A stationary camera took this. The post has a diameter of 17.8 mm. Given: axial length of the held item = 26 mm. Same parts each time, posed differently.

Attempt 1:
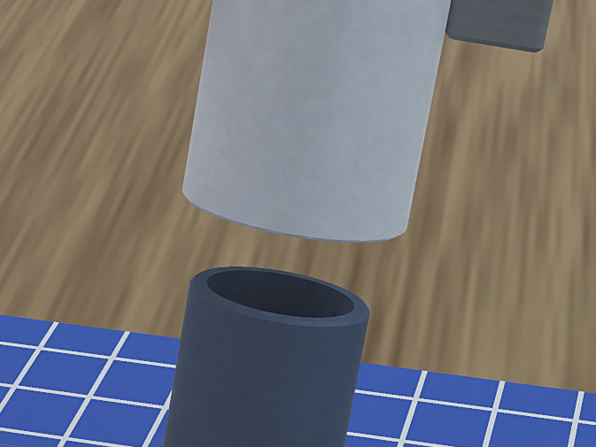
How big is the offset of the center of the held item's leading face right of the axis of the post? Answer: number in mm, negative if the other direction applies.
-0.1

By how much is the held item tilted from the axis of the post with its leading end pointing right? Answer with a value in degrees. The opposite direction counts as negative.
0

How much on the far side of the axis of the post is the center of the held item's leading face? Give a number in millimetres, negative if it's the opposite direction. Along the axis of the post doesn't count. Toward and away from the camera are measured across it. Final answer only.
0.1

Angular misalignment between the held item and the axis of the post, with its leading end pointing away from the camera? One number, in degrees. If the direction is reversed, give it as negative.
0

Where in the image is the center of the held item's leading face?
(294, 210)

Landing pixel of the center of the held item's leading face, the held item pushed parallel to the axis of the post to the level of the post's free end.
(279, 292)

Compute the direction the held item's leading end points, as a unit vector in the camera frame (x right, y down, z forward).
[-0.15, 0.95, 0.29]

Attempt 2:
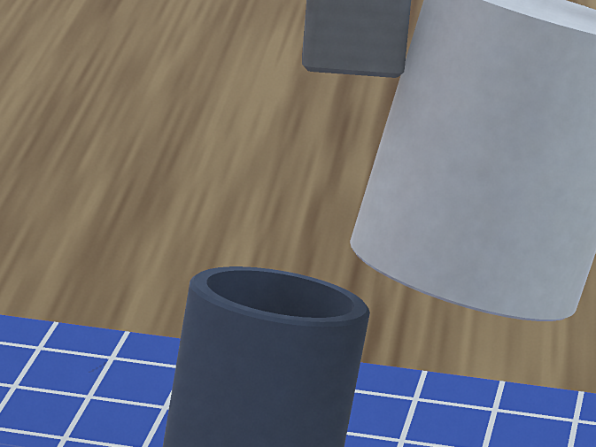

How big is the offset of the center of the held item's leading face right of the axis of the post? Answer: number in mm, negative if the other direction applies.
16.6

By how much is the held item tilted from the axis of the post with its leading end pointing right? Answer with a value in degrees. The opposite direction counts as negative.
-6

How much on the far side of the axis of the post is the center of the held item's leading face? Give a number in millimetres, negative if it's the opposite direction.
-5.0

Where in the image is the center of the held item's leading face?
(461, 277)

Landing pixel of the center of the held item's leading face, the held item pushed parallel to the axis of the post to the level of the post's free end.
(448, 339)

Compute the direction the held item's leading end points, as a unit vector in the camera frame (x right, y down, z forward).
[-0.26, 0.92, 0.29]

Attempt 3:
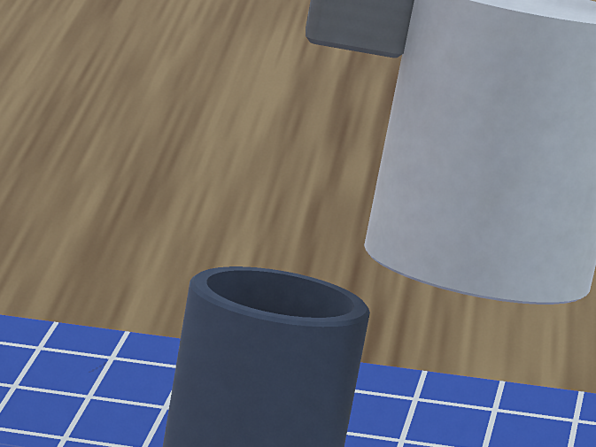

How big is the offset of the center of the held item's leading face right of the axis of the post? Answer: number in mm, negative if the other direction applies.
18.0

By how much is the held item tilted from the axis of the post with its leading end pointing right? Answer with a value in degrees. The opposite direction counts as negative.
-1

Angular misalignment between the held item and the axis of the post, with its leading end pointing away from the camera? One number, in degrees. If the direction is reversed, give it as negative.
0

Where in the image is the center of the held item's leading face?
(475, 268)

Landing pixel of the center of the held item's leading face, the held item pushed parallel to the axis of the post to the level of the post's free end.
(464, 325)

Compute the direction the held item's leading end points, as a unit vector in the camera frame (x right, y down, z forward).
[-0.16, 0.95, 0.28]
